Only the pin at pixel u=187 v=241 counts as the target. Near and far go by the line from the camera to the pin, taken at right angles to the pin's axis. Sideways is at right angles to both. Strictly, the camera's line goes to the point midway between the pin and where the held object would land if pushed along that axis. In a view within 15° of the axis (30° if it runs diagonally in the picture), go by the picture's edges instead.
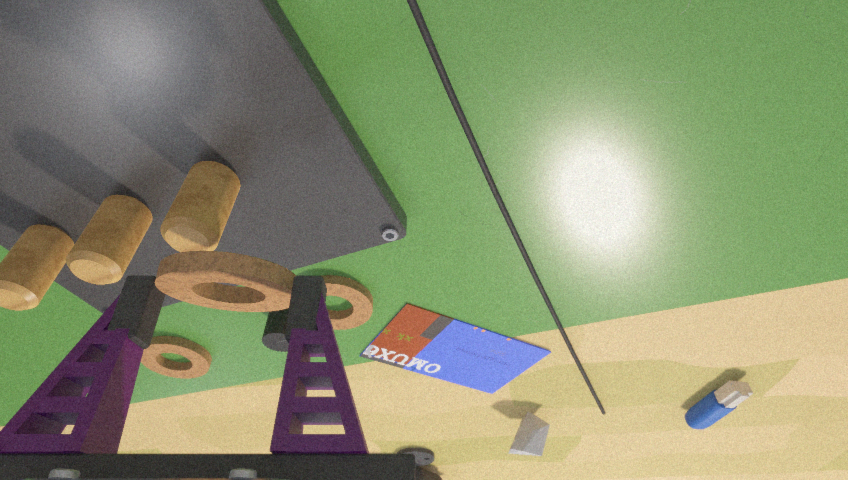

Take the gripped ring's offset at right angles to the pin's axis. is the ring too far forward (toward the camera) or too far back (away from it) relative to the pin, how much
too far forward, 12 mm

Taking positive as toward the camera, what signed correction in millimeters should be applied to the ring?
-12 mm

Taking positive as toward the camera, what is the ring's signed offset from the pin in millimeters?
+12 mm

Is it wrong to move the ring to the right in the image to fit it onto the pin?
Yes

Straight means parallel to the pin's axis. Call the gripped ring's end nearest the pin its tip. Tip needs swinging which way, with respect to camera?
Away from the camera.

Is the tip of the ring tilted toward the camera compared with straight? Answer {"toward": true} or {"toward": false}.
{"toward": true}

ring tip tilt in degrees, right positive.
-8.9

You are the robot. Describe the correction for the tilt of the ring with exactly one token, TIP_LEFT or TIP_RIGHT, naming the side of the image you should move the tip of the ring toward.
TIP_RIGHT
